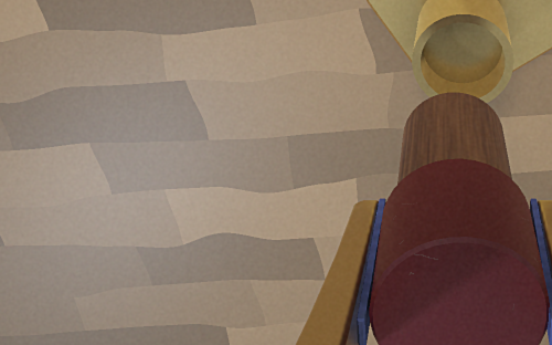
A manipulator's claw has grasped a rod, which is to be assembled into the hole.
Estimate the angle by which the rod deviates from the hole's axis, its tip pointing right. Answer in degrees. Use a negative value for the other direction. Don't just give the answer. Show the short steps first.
Tip at (453, 138)
30 mm back along its center line: (456, 227)
If it were straight, that would be at (452, 231)
The difference has a component of 4.5 px right
At about 6.41 px/mm, that's 4.5 / 6.41 = 0.7 mm
Its back end leans asin(0.7 / 30) = 1° that way, so its tip points left
Answer: -1
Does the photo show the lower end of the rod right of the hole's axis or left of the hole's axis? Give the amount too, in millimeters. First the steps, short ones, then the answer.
Tip at (453, 138), hole at (462, 62)
Gap along the axis ≈ 38.6 mm
Pushed straight in, it lands at (454, 64)
Its miss has a component of 8.5 px left
Scale that way ≈ 4.02 px/mm
Offset = 8.5 / 4.02 = 2.1 mm
Answer: Left, 2.1 mm
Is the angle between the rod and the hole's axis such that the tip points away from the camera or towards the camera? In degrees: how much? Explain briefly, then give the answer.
If it were straight, the rod would be seen about 28° from end-on
It's seen about 27° from end-on
Its back end leans 28 - 27 = 1° towards the camera, so its tip points away from the camera
Answer: Away, 1°
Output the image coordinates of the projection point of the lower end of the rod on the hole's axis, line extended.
(464, 136)
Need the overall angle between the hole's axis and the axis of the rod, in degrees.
2°
